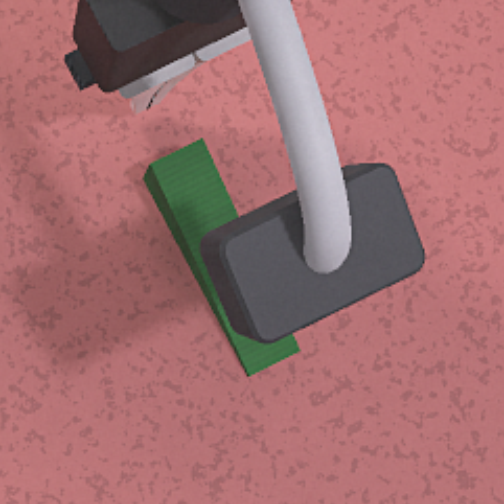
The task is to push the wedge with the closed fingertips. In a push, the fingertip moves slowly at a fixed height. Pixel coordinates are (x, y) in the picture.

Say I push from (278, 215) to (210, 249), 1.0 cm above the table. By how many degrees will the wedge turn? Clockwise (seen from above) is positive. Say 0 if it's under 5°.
27
